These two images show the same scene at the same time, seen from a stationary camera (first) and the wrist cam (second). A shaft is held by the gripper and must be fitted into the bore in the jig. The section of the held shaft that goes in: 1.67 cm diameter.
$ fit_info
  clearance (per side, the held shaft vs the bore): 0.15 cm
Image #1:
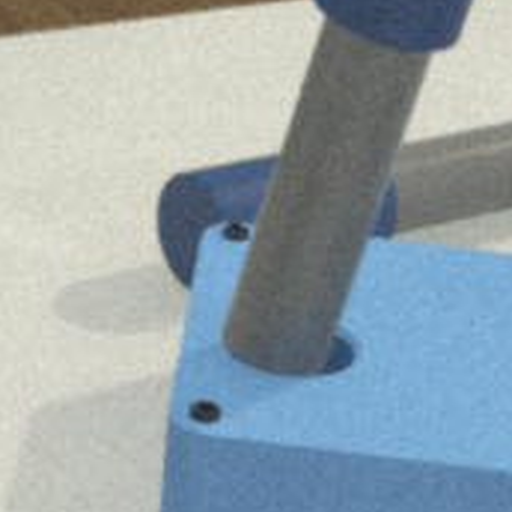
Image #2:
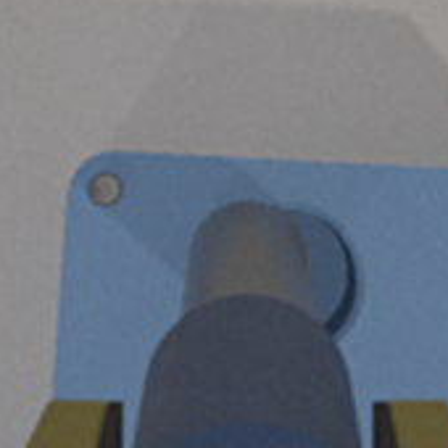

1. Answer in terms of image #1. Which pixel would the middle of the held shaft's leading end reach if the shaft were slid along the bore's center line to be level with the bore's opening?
(271,358)

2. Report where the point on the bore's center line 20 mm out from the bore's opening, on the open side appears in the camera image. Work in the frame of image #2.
(292,290)

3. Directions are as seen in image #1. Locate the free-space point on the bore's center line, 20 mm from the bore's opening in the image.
(302,225)

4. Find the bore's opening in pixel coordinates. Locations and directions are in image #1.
(291,343)

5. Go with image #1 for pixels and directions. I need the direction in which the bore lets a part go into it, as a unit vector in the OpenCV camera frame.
[-0.05, 0.94, 0.32]

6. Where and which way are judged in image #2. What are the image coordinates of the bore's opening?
(288,281)

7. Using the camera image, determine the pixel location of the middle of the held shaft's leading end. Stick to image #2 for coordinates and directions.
(247,260)

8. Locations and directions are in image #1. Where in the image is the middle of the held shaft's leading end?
(272,347)

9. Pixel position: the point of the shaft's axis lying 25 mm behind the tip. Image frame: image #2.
(247,312)

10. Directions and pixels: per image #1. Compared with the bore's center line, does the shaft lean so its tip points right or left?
Left

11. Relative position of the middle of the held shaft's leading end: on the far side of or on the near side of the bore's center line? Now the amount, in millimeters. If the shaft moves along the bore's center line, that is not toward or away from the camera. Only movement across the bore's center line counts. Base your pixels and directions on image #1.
5.8 mm to the near side

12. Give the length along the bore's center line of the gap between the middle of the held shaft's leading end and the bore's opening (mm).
1.9

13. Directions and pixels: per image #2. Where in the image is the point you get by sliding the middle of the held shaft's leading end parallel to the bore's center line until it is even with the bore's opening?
(247,259)

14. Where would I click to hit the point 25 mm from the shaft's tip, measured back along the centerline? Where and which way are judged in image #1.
(321,204)

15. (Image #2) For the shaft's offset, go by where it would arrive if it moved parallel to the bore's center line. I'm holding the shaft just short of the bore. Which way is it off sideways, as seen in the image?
Left.

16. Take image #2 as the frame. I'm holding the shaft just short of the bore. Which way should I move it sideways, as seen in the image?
Right.
